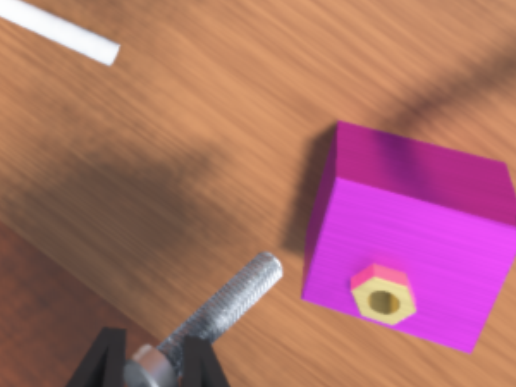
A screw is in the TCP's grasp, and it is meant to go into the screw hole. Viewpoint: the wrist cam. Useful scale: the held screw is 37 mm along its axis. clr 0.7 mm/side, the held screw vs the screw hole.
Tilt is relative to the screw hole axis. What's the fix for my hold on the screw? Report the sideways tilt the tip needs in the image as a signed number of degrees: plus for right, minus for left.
-29°

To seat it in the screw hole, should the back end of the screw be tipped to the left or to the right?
right

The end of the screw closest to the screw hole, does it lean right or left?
It leans right.

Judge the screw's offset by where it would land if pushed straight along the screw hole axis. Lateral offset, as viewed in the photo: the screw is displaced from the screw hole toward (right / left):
Left

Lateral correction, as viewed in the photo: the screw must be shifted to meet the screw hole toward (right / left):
Right

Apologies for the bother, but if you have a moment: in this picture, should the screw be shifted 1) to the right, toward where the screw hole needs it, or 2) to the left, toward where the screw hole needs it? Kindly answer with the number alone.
1

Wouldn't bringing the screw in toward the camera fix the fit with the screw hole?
No
